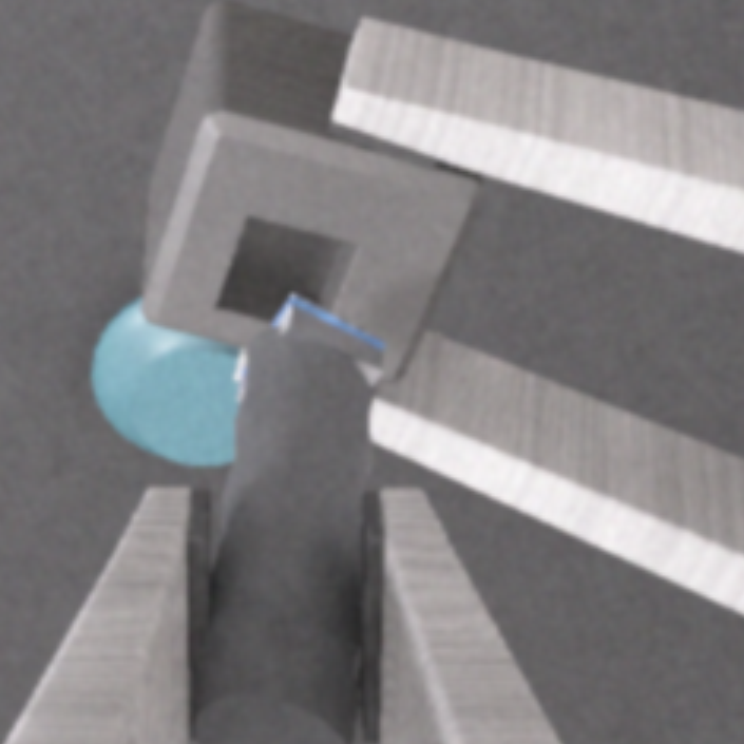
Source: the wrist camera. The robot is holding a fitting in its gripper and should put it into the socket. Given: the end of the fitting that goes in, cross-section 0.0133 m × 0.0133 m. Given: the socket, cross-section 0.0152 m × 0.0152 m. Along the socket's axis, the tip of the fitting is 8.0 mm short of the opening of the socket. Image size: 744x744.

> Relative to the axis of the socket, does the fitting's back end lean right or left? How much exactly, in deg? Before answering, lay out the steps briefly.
Tip at (315, 331)
50 mm back along its center line: (288, 585)
If it were straight, that would be at (329, 598)
The difference has a component of 39.8 px left
At about 9.17 px/mm, that's 39.8 / 9.17 = 4.3 mm
Its back end leans asin(4.3 / 50) = 5° that way, so its tip points right
=> Left, 5 degrees

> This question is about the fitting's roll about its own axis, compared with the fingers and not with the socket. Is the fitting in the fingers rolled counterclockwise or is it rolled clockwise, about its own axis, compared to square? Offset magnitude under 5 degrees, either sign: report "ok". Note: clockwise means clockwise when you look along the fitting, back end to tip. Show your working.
Across its tip, its midline runs from (290, 318) to (339, 343)
Square in the fingers, that would run from (286, 330) to (343, 332)
So it's rolled about 29° clockwise
=> Clockwise

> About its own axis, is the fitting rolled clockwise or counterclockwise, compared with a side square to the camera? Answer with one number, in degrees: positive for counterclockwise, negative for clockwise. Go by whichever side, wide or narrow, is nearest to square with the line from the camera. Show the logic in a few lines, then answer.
Across its tip, its midline runs from (290, 318) to (339, 343)
Square to the camera, that would run from (286, 328) to (343, 334)
So it's rolled about 25° clockwise
=> -25

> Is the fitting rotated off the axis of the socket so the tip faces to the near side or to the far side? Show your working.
Tip at (315, 331)
50 mm back along its center line: (288, 585)
If it were straight, that would be at (329, 598)
The difference has a component of 13.3 px to the near side
At about 6.65 px/mm, that's 13.3 / 6.65 = 2.0 mm
Its back end leans asin(2.0 / 50) = 2° that way, so its tip points to the far side
=> Far side

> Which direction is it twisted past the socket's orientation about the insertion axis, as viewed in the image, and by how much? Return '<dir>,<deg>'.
clockwise,12

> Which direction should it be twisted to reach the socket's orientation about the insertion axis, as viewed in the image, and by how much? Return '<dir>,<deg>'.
counterclockwise,12

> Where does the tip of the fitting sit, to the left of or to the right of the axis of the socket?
Right

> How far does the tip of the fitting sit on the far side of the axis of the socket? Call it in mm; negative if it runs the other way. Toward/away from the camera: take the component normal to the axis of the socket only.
3.1

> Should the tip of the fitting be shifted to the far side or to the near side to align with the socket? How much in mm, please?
Near side, 3.1 mm

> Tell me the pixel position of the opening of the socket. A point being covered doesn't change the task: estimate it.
(286, 278)

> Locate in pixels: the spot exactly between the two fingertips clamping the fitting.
(285, 587)

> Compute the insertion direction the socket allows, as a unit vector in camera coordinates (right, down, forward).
[-0.02, -0.64, 0.77]

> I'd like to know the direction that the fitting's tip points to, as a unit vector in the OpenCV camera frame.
[0.07, -0.61, 0.79]

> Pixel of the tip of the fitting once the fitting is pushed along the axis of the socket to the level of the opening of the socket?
(313, 296)
